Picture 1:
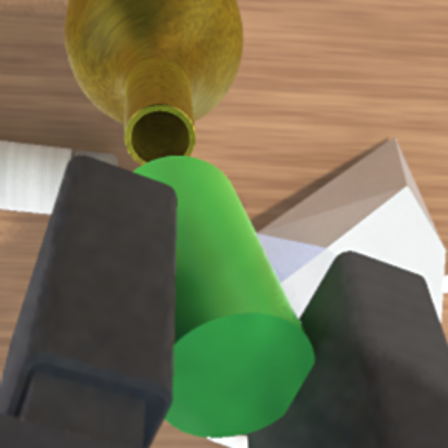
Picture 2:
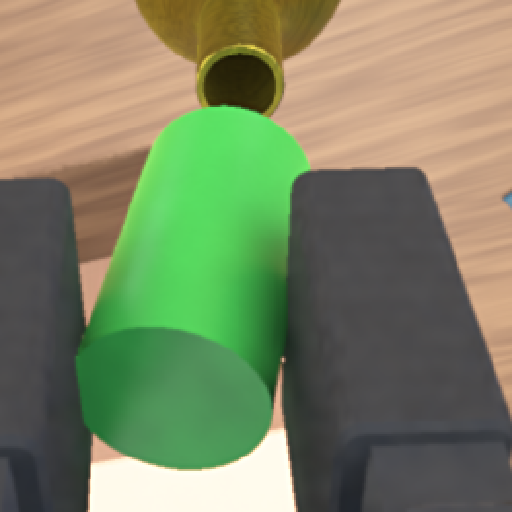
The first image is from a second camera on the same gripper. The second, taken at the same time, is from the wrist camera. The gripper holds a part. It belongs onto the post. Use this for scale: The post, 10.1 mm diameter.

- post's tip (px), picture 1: [160, 138]
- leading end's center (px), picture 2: [229, 179]
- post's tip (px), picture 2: [240, 87]
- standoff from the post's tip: 19.5 mm
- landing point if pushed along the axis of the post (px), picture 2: [229, 85]
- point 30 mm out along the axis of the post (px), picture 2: [242, 242]

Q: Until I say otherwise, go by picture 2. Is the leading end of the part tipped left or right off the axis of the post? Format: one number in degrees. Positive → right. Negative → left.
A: +9

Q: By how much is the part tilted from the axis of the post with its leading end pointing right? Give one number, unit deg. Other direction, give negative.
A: +9
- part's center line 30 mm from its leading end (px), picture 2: [172, 393]
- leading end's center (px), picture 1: [172, 215]
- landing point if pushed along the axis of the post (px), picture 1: [167, 143]
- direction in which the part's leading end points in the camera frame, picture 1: [-0.25, -0.67, 0.70]

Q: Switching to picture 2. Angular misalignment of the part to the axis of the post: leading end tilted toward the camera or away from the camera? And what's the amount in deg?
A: toward, 3°

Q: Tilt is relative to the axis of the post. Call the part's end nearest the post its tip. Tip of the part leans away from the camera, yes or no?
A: No
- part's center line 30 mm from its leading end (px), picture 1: [232, 371]
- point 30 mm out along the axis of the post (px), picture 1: [167, 258]
